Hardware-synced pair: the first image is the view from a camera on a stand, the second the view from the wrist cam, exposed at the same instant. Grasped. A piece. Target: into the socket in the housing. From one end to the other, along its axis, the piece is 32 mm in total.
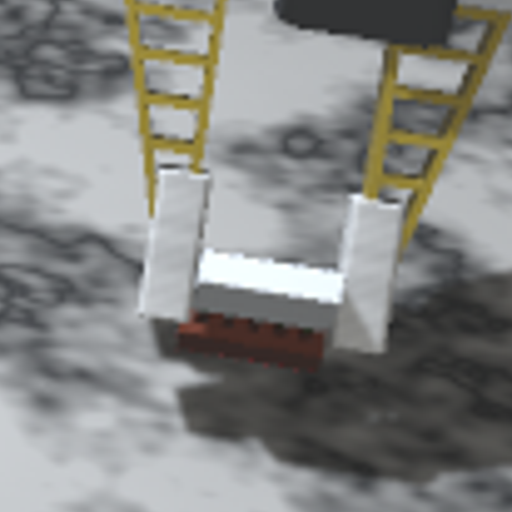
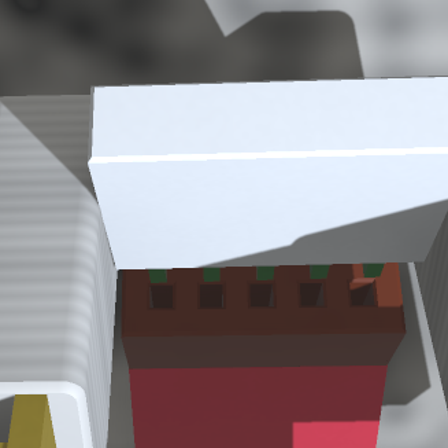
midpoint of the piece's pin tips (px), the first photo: [256, 317]
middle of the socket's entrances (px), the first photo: [254, 325]
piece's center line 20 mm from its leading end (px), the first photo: [266, 292]
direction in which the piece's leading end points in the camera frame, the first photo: [0.03, 0.31, 0.95]
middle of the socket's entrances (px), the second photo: [261, 294]
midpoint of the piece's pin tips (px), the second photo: [264, 272]
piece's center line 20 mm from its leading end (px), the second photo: [271, 186]
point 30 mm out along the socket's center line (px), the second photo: [279, 171]
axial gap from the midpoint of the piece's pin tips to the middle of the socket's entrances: 6.4 mm
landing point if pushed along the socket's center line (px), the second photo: [261, 293]
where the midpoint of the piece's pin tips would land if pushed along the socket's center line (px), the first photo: [254, 325]
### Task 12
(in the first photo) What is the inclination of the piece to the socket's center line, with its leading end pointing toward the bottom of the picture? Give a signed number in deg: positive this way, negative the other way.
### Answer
-1
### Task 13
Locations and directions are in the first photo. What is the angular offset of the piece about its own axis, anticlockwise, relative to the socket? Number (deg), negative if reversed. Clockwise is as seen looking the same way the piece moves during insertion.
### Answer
0
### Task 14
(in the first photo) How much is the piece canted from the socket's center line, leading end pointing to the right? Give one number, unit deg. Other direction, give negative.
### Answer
-1
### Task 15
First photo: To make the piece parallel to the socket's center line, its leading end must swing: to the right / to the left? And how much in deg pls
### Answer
1° right
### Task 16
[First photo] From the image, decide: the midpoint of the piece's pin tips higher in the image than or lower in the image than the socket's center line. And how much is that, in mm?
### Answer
0.1 mm lower
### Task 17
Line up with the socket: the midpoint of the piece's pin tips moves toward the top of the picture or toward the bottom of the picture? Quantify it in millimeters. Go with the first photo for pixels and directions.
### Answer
0.1 mm up
